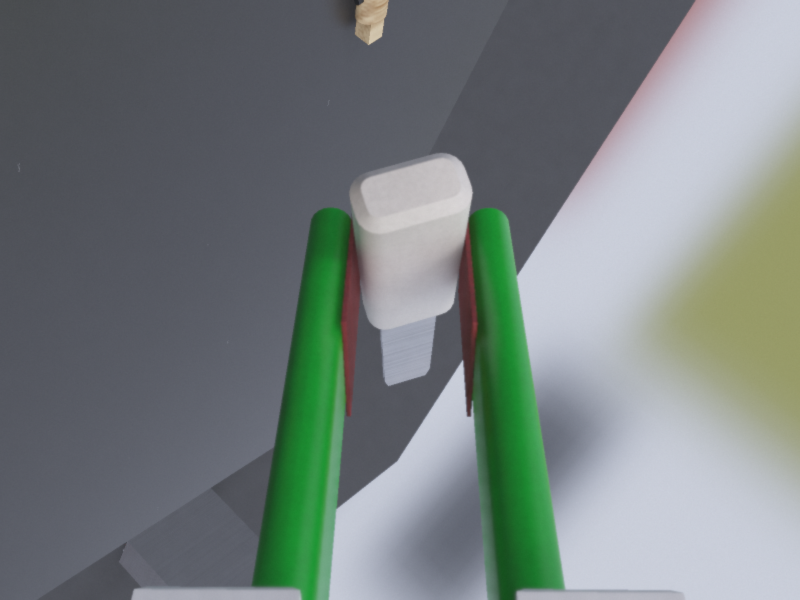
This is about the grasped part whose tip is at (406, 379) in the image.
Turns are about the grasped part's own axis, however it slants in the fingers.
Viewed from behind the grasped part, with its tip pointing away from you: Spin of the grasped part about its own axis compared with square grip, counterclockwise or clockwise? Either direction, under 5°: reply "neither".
Counterclockwise
